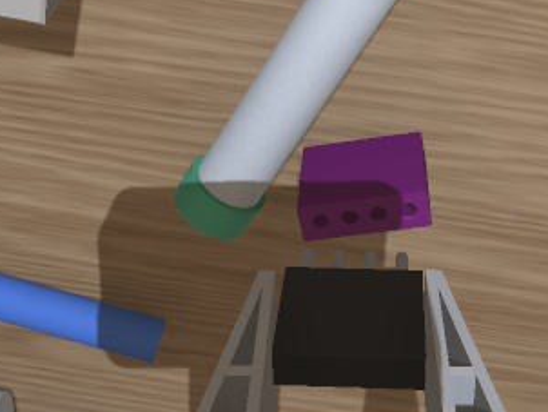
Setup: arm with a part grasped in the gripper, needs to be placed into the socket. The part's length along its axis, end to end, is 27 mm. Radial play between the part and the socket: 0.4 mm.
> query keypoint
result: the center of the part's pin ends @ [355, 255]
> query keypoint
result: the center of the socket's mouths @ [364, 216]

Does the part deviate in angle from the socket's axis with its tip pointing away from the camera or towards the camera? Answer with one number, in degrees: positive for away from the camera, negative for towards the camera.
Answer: 3

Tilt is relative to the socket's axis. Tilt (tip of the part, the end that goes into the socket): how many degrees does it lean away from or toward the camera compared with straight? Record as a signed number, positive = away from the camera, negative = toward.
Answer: 3°

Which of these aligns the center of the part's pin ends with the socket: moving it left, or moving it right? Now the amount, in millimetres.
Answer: right, 1 mm

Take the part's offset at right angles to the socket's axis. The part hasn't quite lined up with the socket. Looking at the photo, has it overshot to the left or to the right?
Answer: It has overshot to the left.

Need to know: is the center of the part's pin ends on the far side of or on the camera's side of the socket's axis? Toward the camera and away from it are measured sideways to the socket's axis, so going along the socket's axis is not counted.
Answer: far side

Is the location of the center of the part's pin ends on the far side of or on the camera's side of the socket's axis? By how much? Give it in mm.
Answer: far side, 1 mm

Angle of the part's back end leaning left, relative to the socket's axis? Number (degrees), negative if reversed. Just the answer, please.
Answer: 1

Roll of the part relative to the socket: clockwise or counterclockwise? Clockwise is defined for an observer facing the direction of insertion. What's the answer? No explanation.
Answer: clockwise

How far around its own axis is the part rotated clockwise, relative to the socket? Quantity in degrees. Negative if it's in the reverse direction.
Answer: 10
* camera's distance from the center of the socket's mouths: 17.1 cm
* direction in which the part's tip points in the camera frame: [0.05, -0.39, 0.92]
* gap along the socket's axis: 9 mm
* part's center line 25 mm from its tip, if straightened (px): [353, 369]
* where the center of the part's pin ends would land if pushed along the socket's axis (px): [356, 220]
